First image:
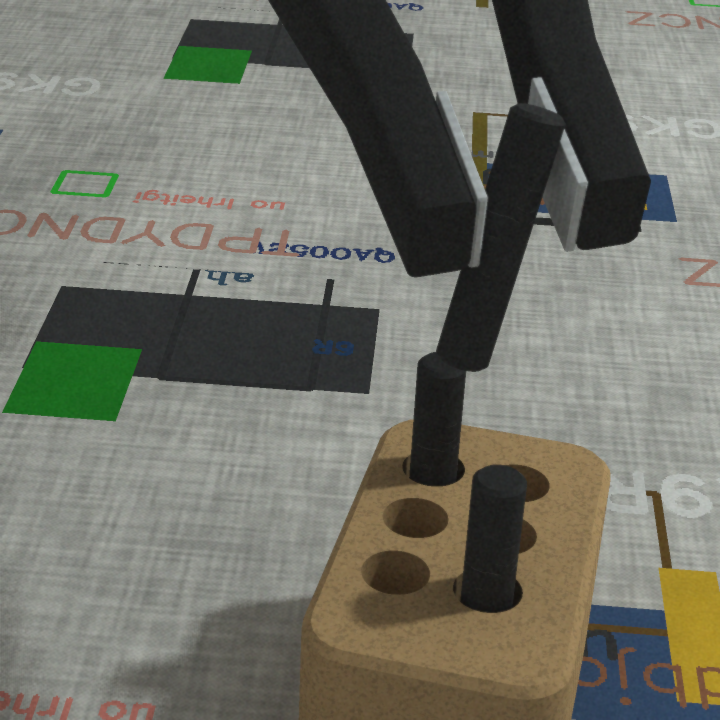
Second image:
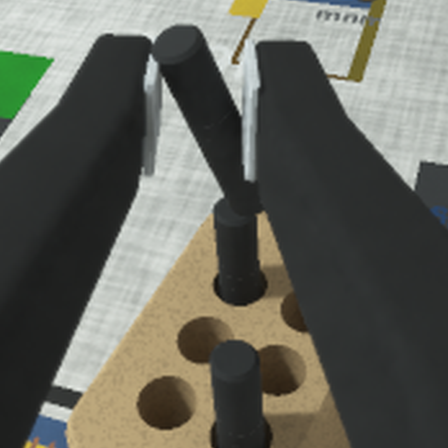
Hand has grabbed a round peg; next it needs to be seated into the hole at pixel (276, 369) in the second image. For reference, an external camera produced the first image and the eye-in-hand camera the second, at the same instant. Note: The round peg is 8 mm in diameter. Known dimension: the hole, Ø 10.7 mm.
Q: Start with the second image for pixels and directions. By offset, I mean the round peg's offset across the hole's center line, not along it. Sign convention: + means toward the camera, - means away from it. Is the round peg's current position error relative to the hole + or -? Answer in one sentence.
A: The error is -.
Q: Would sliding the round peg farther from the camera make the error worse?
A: Yes
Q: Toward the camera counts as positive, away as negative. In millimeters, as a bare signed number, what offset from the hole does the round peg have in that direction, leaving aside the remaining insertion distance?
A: -8.3
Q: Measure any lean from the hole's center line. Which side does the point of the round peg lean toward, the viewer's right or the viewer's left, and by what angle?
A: The viewer's right, 15°
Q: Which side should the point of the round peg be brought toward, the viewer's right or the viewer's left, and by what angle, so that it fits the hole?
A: The viewer's left, 15°
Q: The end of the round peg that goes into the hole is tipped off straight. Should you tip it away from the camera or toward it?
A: toward
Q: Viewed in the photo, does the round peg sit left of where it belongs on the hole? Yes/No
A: Yes
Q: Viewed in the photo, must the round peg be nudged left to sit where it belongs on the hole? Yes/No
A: No
